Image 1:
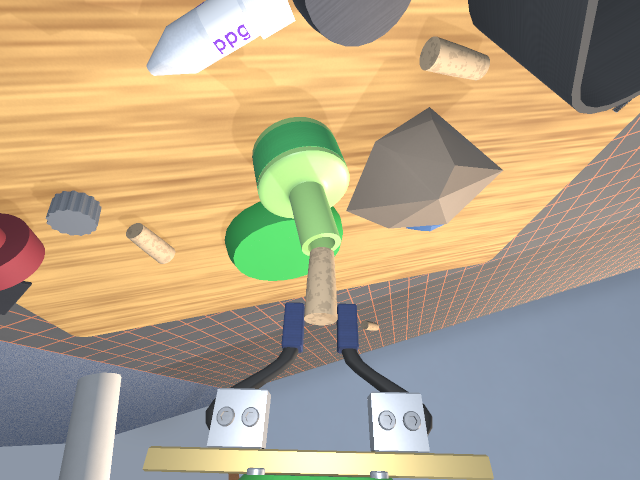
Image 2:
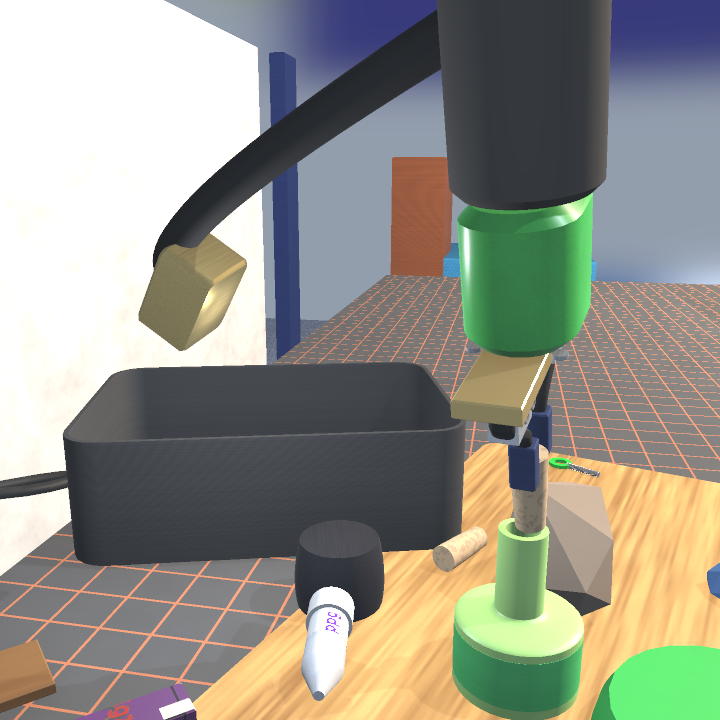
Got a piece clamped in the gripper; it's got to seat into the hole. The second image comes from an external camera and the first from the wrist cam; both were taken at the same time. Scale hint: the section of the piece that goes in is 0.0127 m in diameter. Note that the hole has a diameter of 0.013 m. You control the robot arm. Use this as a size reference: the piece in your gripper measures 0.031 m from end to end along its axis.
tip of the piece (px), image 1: (322, 253)
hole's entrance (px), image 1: (321, 245)
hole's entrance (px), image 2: (523, 528)
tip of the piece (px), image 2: (530, 523)
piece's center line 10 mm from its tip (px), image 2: (529, 501)
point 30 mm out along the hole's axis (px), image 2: (528, 453)
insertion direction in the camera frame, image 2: [0.00, 0.97, 0.24]
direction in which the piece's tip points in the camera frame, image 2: [0.12, 0.88, 0.45]
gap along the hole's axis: 3 mm
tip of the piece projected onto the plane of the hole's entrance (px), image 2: (529, 530)
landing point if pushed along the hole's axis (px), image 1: (320, 248)

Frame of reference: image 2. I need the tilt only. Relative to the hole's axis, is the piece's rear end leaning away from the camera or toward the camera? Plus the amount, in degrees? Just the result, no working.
toward, 14°

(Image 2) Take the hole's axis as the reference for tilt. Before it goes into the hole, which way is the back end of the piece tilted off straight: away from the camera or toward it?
The back end is tilted 14° toward the camera.

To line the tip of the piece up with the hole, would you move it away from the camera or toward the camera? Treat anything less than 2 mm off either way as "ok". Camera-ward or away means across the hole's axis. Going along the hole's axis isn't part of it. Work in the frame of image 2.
ok

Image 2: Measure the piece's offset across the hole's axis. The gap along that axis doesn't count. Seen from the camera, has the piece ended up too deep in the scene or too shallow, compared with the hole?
Too shallow

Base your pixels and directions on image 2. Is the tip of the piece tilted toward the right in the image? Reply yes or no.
yes
